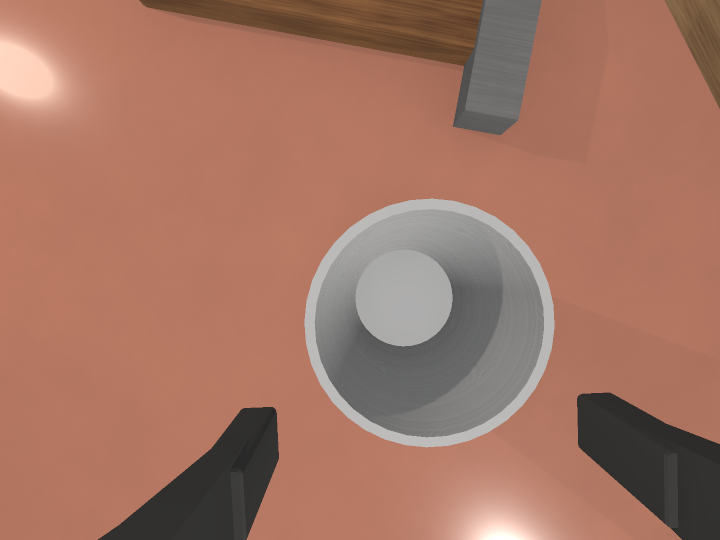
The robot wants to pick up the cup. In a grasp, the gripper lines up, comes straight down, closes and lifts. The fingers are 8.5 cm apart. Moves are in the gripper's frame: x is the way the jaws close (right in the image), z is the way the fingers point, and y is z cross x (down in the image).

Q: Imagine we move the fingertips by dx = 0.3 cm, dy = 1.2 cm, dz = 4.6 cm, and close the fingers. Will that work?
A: No.

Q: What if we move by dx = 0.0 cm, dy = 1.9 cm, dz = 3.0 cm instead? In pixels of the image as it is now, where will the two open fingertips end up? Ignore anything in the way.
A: (297, 449) and (534, 439)

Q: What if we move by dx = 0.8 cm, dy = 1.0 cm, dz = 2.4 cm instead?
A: (316, 431) and (565, 421)

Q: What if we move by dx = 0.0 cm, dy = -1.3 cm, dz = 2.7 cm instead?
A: (291, 364) and (536, 353)
